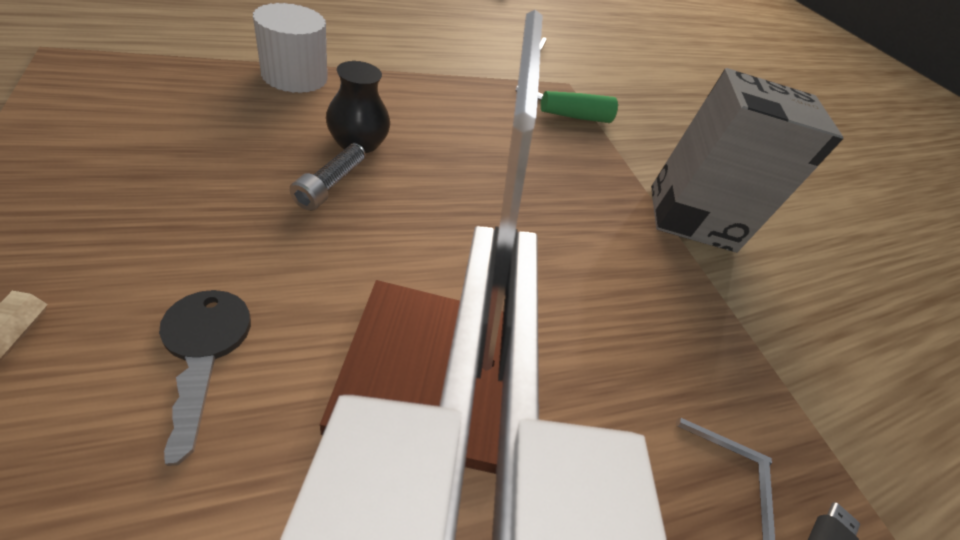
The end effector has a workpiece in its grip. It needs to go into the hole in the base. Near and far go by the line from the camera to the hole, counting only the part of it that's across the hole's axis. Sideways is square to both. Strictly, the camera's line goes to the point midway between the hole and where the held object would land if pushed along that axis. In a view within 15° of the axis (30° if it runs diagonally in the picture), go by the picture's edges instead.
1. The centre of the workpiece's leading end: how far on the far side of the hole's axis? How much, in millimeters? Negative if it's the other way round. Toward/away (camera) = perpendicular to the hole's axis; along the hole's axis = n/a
-7.3
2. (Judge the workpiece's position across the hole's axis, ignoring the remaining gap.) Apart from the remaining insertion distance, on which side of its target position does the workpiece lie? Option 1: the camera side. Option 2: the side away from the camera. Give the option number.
1
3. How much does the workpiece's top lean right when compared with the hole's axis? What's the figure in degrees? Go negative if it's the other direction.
-7
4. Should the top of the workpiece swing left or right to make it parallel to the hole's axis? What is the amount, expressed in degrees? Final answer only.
Right, 7°
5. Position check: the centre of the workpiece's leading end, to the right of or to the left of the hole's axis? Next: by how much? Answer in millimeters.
Left, 0.3 mm
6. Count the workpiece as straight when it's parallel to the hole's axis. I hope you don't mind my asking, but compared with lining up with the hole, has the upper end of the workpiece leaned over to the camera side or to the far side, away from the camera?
Camera side
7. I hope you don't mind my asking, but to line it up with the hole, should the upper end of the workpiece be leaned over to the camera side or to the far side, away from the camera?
Far side
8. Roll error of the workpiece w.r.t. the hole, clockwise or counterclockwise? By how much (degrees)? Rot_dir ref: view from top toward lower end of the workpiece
Counterclockwise, 2°
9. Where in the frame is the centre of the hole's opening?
(489, 362)
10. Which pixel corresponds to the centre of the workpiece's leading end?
(486, 365)
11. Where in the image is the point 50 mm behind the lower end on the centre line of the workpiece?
(503, 254)
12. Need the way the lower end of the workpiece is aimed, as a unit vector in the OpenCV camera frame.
[-0.05, 0.60, 0.80]
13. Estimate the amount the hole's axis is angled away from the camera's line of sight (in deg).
32°
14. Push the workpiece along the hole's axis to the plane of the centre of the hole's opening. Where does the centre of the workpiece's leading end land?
(479, 381)
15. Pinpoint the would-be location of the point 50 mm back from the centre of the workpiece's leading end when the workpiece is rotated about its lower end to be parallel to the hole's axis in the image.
(541, 244)
